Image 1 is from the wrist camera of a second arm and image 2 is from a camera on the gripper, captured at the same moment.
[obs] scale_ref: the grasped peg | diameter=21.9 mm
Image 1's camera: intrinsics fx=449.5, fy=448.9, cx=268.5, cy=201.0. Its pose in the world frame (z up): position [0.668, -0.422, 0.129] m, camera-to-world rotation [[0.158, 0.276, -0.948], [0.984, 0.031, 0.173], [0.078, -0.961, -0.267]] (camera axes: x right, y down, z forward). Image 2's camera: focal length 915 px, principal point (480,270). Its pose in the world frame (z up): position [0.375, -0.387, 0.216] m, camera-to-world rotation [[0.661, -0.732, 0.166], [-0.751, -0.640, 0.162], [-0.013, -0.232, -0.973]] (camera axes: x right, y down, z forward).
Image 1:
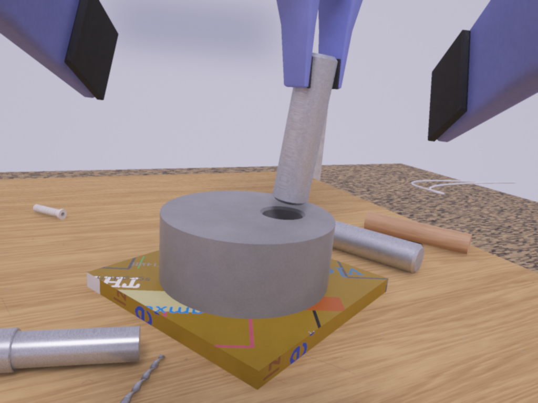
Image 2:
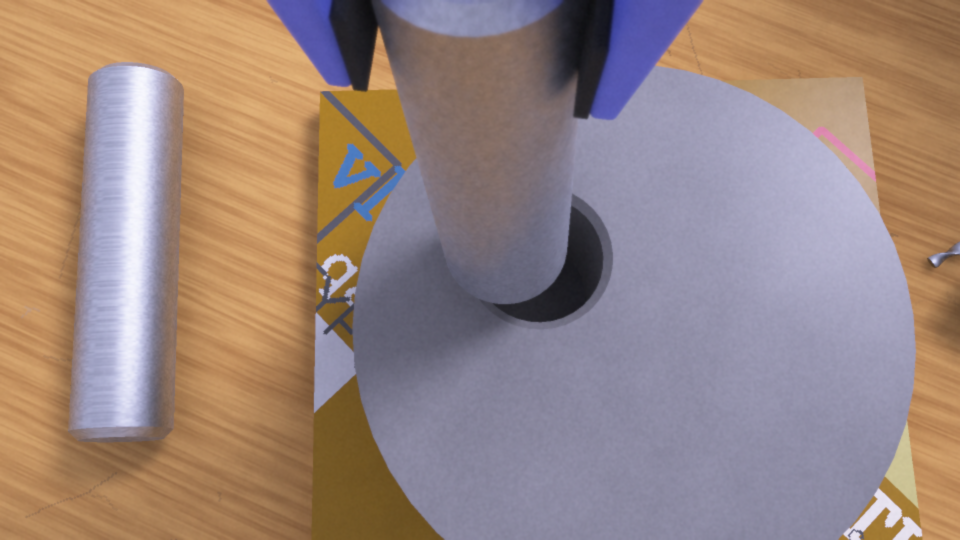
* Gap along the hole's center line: 7 mm
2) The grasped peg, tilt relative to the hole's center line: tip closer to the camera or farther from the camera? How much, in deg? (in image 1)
Farther, 1 degree
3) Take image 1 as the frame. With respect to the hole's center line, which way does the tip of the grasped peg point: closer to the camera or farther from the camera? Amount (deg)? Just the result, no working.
Farther, 1 degree
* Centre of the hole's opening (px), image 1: (282,212)
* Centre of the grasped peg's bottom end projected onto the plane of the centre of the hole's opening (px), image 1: (288,210)
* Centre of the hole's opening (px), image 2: (538,256)
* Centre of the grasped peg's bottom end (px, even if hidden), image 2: (505,249)
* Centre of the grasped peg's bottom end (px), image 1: (289,200)
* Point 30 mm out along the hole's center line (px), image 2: (548,208)
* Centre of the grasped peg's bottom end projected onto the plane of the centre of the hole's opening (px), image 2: (505,258)
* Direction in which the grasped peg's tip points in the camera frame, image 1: [-0.18, 0.94, 0.29]
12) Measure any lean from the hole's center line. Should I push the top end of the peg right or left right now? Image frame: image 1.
Left
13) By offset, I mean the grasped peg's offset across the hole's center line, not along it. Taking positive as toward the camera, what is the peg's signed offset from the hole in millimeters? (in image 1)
-5 mm
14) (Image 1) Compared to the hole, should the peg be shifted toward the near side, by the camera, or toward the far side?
Toward the near side, 5 mm.
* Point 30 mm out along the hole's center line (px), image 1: (287,164)
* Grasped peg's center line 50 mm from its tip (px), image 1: (305,119)
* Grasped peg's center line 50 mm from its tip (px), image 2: (492,115)
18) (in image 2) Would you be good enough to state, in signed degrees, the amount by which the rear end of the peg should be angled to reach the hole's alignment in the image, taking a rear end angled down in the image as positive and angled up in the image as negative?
+5°
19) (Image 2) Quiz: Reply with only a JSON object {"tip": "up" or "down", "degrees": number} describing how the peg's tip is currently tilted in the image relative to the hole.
{"tip": "down", "degrees": 5}
